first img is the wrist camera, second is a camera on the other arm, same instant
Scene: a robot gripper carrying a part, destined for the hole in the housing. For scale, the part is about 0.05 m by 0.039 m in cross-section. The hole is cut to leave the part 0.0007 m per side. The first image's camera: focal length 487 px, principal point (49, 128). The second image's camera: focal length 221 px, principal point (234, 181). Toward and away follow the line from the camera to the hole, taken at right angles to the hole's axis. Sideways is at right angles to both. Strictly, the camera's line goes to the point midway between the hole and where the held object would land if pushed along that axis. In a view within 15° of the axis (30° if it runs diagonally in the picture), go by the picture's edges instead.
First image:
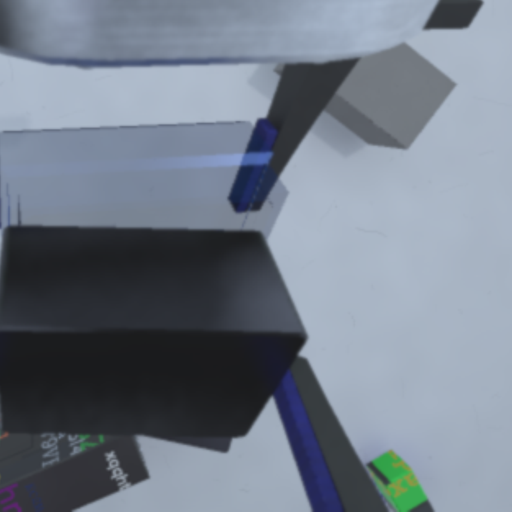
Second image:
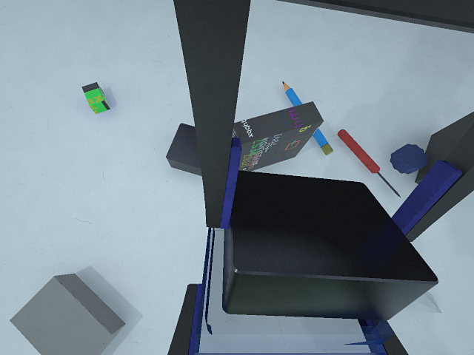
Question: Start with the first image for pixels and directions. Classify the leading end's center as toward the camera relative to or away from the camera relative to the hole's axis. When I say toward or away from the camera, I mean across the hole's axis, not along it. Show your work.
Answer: The first image: leading end at (122, 287), hole at (137, 272)
The second image: leading end at (294, 256), hole at (281, 262)
Let g be the gap along the axis, d the offset away from the first image's camera, and s the offset to the right in the first image
s ≈ -4.0 mm
In the first image it looks 2.1 mm out along the axis: 0.83 g + 0.56 d + 0.01 s = 2.1
In the second image it looks 3.8 mm across the axis (right is positive): -0.62 d - 0.78 s = 3.8
Solving: g = 3.3 mm, d = -1.1 mm
Final answer: Toward
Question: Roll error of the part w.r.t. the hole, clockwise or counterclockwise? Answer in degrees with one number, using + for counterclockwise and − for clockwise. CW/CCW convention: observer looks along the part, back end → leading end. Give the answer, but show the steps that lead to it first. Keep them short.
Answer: Across its leading end, its midline runs from (7, 285) to (237, 290)
Matched to the hole, that would run from (7, 284) to (237, 291)
So it's rolled about 1° counterclockwise
Final answer: 1
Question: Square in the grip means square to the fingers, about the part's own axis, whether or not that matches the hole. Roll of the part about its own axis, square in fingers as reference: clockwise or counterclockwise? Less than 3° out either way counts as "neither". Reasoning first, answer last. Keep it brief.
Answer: Across its leading end, its midline runs from (7, 285) to (237, 290)
Square in the fingers, that would run from (7, 285) to (237, 290)
So it's rolled about 0°
Final answer: neither
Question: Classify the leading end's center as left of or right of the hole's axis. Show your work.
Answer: Leading end at (122, 287), hole at (137, 272)
Gap along the axis ≈ 3.3 mm
Pushed straight in, it lands at (119, 274)
Its miss has a component of 18.2 px left
Scale that way ≈ 4.58 px/mm
Offset = 18.2 / 4.58 = 4.0 mm
Final answer: Left
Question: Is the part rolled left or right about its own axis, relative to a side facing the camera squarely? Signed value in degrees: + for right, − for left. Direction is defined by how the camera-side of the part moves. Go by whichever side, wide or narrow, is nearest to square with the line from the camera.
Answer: 11
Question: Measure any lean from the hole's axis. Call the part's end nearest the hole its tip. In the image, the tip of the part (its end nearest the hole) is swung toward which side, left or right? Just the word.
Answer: right
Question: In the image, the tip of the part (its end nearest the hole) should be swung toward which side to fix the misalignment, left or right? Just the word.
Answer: left
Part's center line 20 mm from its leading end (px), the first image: (134, 383)
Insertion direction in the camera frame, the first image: [-0.12, -0.60, 0.79]
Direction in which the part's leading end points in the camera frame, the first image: [0.01, -0.60, 0.80]
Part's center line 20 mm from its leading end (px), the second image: (314, 217)
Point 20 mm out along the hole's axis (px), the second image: (290, 225)
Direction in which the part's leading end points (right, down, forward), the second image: [-0.13, 0.79, 0.60]
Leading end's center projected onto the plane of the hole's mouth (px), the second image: (292, 262)
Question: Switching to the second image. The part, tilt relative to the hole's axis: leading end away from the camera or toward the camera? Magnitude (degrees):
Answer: Toward, 3°
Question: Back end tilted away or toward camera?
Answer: away
